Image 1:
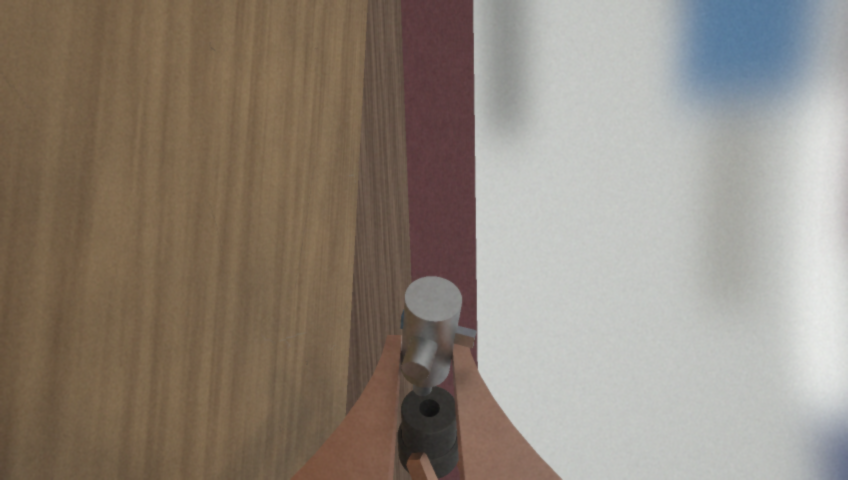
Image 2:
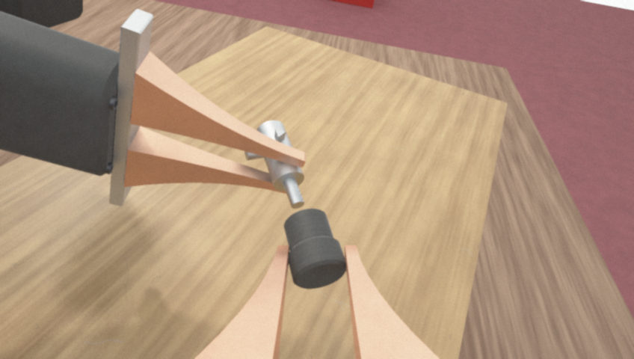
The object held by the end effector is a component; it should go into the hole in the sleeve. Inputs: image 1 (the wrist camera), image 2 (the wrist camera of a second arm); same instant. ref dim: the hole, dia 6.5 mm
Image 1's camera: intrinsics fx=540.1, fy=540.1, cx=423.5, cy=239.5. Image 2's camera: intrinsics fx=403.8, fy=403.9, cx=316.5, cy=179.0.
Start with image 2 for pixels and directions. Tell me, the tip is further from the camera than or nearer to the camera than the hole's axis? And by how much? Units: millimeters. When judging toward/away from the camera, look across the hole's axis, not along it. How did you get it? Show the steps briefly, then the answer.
Image 2: tip at [298, 205], hole at [305, 221]
Image 1: tip at [422, 387], hole at [429, 408]
Let g be the gap along the axis, d the offset away from image 2's camera, and s the offset to the right in image 2
s ≈ -1.0 mm
In image 2 it looks 7.3 mm out along the axis: 0.84 g - 0.54 d = 7.3
In image 1 it looks -2.2 mm across the axis (right is positive): -0.87 d + 0.49 s = -2.2
Solving: g = 10.0 mm, d = 2.0 mm
=> Further, 2.0 mm
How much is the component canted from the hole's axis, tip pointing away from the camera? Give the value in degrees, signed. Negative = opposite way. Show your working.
Tip at [298, 205]
30 mm back along its center line: [277, 151]
If it were straight, that would be at [283, 154]
The difference has a component of 5.4 px nearer to the camera
At about 1.47 px/mm, that's 5.4 / 1.47 = 3.7 mm
Its rear end leans asin(3.7 / 30) = 7° that way, so its tip points further from the camera
=> 7
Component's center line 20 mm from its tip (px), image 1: [426, 350]
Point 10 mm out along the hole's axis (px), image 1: [429, 387]
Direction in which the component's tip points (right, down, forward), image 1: [-0.07, 0.71, 0.70]
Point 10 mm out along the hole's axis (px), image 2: [299, 201]
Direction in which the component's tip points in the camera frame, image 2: [0.34, 0.80, -0.50]
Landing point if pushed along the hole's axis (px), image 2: [303, 224]
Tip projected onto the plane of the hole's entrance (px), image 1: [422, 407]
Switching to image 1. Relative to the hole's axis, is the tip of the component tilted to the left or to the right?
Left
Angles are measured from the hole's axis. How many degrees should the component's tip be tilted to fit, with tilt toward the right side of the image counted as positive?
4°
